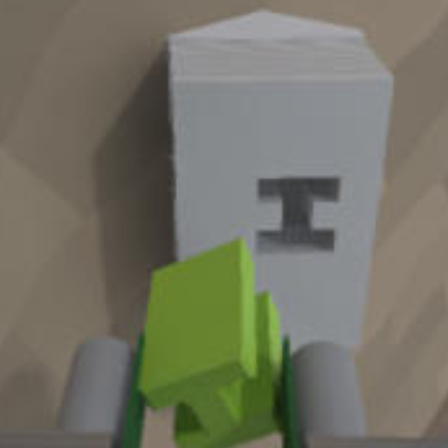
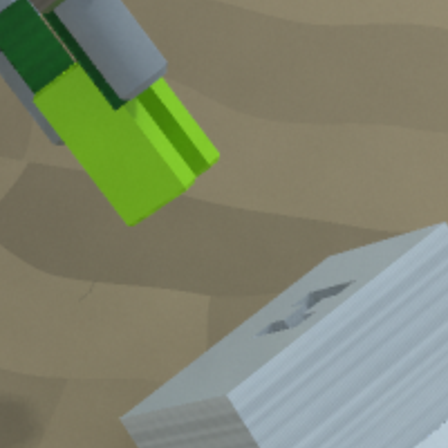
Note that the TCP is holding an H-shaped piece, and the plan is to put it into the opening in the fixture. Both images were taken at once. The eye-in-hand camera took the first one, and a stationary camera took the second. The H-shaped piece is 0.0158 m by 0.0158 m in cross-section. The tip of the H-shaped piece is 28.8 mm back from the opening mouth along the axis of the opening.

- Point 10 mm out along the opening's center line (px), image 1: [304, 239]
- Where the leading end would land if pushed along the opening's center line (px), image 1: [207, 216]

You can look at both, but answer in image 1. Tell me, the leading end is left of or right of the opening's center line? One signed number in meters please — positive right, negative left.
-0.0171

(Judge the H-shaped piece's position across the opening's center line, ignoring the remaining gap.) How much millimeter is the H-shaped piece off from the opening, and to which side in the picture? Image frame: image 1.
17.1 mm to the left

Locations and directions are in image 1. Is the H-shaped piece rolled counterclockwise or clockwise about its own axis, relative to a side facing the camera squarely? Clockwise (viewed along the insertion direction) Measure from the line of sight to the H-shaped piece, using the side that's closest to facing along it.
Counterclockwise
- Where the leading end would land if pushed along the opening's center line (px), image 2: [256, 321]

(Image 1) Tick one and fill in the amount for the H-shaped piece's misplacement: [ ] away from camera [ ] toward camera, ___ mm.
Toward camera, 4.6 mm

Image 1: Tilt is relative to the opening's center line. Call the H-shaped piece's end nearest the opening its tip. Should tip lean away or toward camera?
away

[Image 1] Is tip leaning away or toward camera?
toward
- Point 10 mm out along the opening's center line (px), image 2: [275, 263]
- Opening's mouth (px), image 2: [303, 309]
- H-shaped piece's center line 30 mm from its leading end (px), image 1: [213, 408]

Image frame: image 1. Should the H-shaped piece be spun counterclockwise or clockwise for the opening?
Clockwise

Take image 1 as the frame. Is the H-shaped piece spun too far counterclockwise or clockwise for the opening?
Counterclockwise
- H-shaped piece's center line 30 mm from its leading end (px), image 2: [79, 65]
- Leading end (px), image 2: [176, 193]

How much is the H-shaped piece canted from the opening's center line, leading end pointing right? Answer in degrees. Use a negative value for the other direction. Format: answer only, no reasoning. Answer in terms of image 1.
+5.4

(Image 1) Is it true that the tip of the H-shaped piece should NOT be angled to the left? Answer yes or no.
no

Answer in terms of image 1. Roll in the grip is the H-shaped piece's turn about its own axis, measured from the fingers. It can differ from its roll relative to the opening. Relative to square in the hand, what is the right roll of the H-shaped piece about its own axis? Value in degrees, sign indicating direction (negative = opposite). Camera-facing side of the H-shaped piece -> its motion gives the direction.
-25.5
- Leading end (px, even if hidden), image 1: [217, 290]
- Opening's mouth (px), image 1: [297, 216]

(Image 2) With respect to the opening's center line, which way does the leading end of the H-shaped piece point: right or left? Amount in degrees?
Right, 5.2 degrees

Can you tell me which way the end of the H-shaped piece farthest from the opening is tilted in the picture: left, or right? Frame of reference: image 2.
Left
